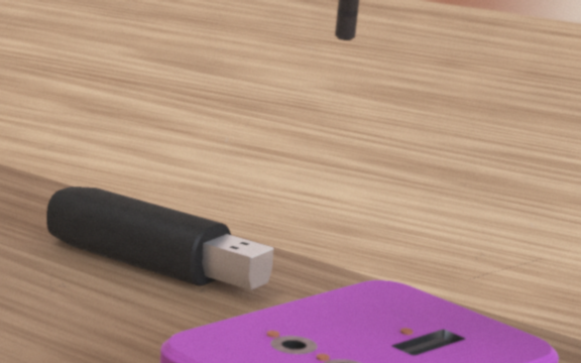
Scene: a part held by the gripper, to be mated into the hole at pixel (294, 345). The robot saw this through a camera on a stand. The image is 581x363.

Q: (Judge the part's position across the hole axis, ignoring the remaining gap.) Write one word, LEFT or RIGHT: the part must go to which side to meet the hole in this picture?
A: LEFT
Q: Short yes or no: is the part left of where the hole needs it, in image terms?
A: No
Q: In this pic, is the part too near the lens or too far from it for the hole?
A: Too far
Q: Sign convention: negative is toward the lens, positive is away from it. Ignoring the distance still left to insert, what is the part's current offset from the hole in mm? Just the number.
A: 42.5
